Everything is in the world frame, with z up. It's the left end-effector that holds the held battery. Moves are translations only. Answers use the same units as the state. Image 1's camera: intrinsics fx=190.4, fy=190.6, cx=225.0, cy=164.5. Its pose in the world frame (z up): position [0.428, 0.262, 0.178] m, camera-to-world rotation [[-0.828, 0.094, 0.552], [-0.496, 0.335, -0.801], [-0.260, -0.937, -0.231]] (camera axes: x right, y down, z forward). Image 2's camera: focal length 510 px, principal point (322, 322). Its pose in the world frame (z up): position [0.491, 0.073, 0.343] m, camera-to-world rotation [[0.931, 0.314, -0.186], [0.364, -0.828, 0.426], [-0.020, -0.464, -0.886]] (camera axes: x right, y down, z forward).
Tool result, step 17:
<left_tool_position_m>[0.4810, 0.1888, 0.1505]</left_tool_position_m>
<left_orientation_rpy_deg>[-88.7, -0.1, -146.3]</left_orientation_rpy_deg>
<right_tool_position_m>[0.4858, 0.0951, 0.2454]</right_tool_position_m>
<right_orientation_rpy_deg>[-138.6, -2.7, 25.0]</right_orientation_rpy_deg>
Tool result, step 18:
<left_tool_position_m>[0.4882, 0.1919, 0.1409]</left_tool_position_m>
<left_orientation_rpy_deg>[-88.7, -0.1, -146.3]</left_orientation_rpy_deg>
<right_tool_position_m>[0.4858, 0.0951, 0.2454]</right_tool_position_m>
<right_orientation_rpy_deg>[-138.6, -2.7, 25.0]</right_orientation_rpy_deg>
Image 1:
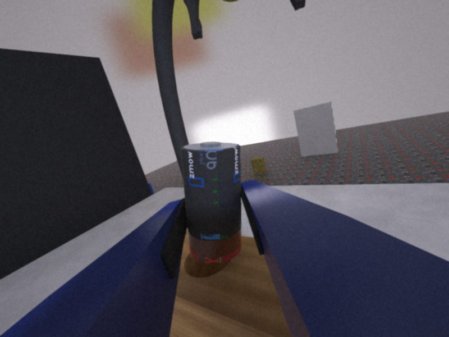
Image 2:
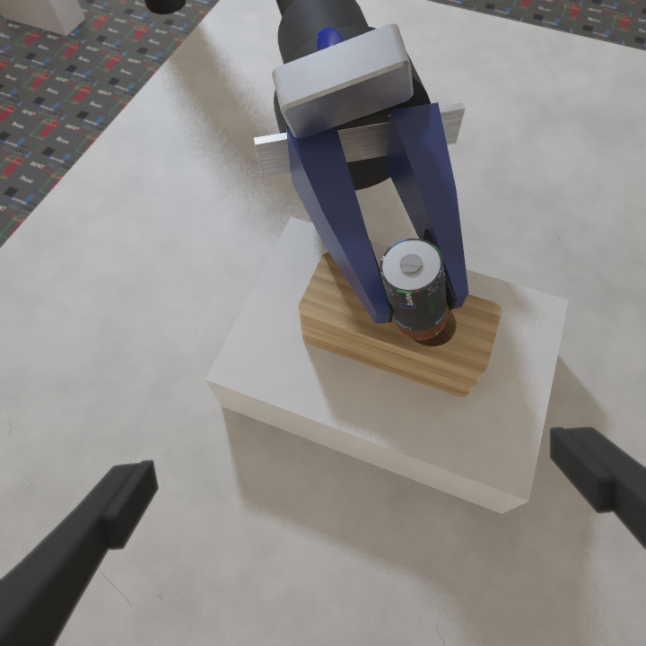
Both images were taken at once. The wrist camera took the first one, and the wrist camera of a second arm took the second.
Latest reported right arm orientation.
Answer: [-138.6, -2.7, 25.0]

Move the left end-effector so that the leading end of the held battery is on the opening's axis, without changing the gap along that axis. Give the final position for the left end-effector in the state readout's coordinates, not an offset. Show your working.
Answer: Now at [0.4882, 0.1919, 0.1409]
Move by [0.0054, 0.0017, 0.0000]
x: 0.4882 + 0.0054 = 0.4936
y: 0.1919 + 0.0017 = 0.1936
z: 0.1409 + 0.0000 = 0.1409
So: [0.4936, 0.1936, 0.1409]

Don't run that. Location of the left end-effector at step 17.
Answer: [0.4810, 0.1888, 0.1505]
